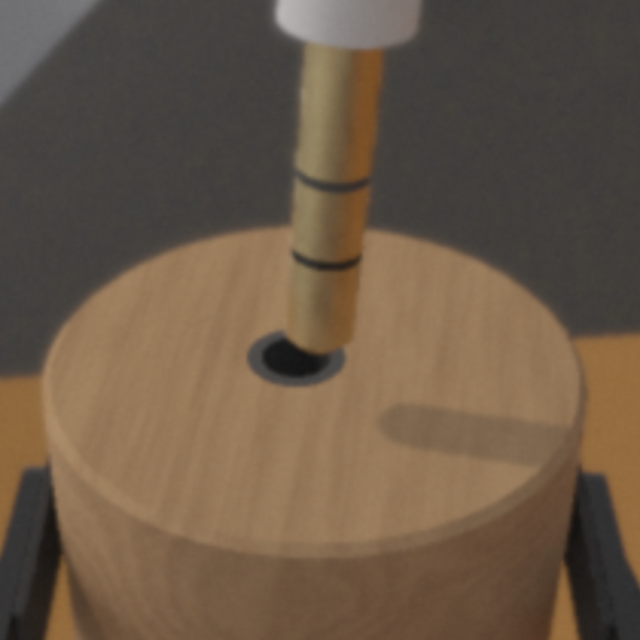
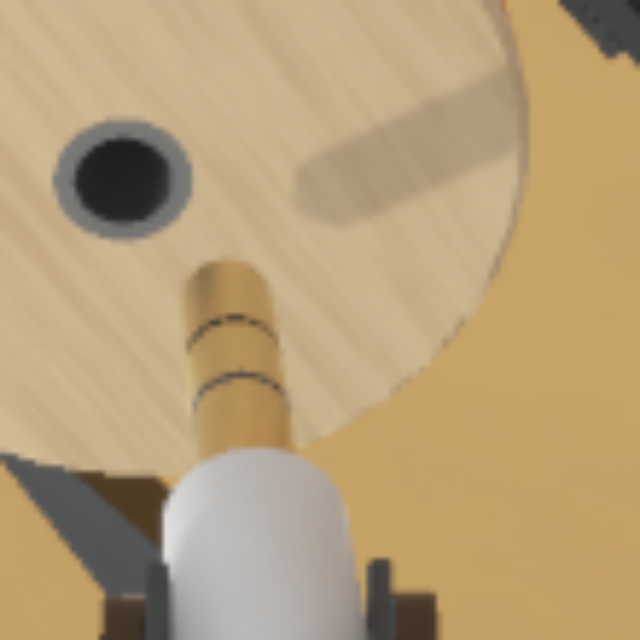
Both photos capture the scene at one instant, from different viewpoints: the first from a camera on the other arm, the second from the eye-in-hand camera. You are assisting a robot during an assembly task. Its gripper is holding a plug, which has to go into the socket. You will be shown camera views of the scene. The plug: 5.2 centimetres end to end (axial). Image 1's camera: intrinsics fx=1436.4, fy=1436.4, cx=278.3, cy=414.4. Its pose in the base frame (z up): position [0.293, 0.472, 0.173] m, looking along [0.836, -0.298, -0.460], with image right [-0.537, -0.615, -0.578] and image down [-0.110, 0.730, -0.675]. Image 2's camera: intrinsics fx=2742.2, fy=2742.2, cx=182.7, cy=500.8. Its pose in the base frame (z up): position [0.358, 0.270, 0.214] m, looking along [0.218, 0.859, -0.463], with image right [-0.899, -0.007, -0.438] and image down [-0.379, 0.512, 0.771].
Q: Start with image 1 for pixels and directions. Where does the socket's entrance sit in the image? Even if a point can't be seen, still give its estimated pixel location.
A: (296, 357)
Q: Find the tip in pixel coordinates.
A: (318, 340)
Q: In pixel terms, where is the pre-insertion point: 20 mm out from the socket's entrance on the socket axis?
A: (296, 179)
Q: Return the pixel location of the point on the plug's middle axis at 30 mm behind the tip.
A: (347, 22)
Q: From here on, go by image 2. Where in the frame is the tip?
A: (225, 294)
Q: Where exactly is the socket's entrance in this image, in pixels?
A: (123, 180)
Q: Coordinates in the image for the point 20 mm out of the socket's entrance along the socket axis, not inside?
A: (127, 337)
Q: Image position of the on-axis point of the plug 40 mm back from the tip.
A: (266, 622)
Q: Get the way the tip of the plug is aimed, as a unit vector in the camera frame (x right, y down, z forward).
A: [-0.05, -0.53, 0.85]
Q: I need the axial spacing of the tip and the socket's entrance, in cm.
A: 0.78 cm
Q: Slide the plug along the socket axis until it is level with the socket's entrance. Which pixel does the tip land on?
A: (220, 235)
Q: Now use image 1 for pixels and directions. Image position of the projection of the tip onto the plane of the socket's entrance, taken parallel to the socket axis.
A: (317, 406)
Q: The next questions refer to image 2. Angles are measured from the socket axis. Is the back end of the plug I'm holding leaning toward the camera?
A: Yes.
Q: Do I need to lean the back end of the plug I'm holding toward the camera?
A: No.
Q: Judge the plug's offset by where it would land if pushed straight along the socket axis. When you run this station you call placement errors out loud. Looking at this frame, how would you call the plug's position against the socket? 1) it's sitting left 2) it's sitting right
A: 2
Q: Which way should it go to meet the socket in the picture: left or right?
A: Left
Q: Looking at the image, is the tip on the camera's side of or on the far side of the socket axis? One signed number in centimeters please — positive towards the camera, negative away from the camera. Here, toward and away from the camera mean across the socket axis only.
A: -0.49
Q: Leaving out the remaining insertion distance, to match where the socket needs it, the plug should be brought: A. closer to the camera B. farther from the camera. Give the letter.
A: A
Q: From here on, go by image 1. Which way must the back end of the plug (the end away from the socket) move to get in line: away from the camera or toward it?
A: Toward it
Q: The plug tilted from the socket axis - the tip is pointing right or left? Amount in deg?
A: left, 4 degrees
